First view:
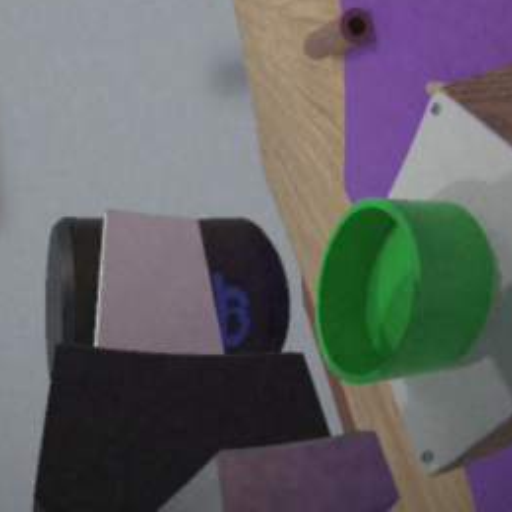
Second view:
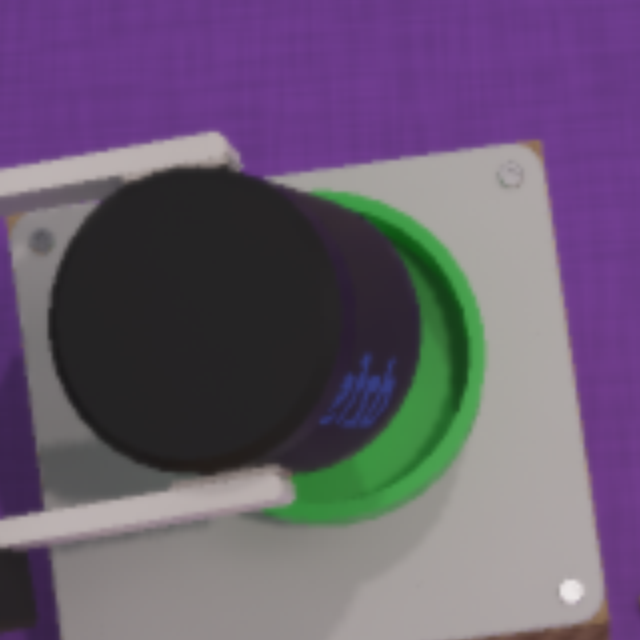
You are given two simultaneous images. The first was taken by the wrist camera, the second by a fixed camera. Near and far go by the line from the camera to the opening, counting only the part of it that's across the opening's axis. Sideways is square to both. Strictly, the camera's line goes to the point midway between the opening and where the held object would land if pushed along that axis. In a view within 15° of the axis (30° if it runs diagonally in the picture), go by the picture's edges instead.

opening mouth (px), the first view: (359, 291)
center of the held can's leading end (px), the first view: (245, 299)
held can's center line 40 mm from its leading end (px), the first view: (78, 309)
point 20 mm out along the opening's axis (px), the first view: (293, 291)
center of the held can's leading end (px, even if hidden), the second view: (289, 334)
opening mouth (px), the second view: (320, 354)
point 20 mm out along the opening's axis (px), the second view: (314, 341)
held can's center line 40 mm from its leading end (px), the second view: (201, 321)
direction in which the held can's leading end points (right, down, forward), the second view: [0.26, 0.03, 0.97]
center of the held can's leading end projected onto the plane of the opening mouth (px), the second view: (299, 356)
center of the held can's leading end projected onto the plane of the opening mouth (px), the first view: (362, 300)
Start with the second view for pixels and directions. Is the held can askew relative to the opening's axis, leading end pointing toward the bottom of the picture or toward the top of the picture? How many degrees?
up, 3°
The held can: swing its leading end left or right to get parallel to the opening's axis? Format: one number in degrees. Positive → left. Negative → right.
14
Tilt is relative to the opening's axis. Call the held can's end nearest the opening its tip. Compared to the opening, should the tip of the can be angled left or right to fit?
Left.
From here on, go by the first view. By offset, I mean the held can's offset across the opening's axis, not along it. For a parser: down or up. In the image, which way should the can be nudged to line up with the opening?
up
